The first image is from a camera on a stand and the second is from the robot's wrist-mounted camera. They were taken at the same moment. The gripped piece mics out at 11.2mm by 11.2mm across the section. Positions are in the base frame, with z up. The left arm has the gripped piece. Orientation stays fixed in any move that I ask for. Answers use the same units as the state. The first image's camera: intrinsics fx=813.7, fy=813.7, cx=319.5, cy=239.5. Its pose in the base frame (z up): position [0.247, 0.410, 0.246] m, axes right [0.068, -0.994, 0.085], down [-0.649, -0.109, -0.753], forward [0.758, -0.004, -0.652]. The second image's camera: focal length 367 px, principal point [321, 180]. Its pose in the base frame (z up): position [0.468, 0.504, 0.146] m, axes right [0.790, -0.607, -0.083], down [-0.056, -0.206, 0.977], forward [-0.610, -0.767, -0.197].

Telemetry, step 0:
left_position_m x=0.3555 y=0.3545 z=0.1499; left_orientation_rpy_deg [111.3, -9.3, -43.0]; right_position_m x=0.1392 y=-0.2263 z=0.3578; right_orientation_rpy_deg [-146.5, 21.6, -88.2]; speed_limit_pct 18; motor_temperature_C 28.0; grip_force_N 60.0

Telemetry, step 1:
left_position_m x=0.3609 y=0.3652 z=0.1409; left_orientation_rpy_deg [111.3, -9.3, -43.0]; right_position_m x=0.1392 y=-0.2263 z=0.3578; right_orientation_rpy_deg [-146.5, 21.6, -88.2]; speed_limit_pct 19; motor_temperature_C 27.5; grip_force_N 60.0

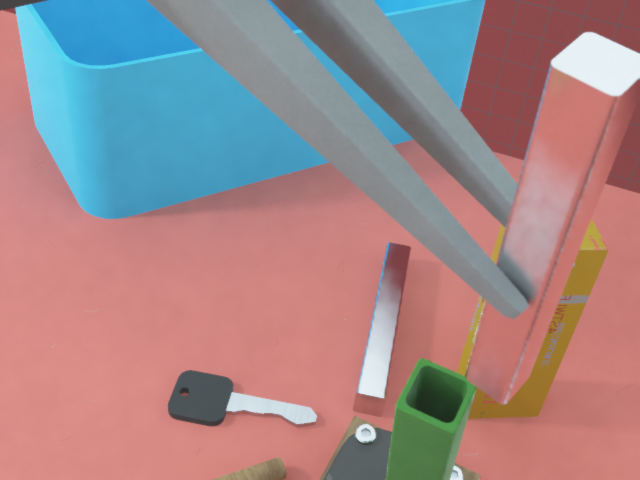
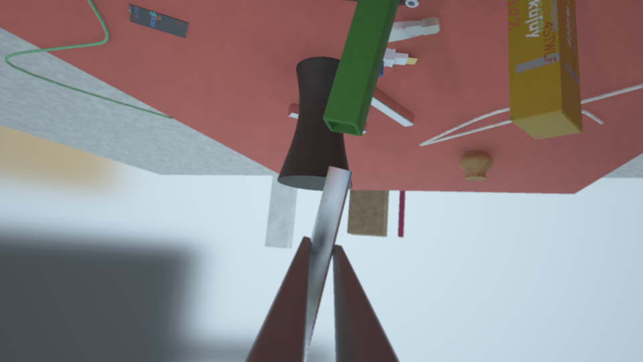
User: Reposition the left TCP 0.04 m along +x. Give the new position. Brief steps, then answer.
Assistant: Now at x=0.3609 y=0.3652 z=0.1409
Move by x=0.0400 y=0.0000 z=0.0000
x: 0.3609 + 0.0400 = 0.4009
y: 0.3652 + 0.0000 = 0.3652
z: 0.1409 + 0.0000 = 0.1409
=> x=0.4009 y=0.3652 z=0.1409
